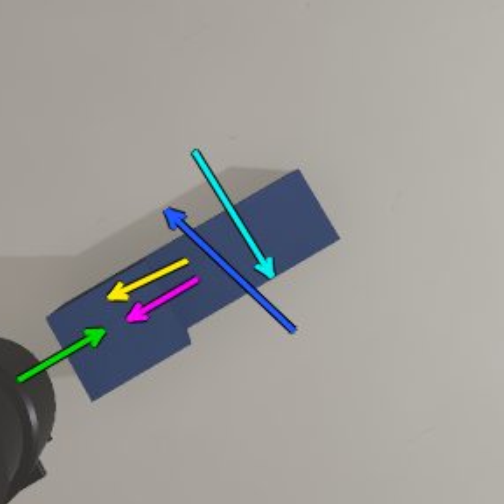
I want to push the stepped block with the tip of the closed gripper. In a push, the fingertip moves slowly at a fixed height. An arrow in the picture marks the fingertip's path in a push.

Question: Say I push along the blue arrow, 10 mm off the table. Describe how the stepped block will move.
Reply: It slides, and turns counterclockwise by about 50° (seen from above).
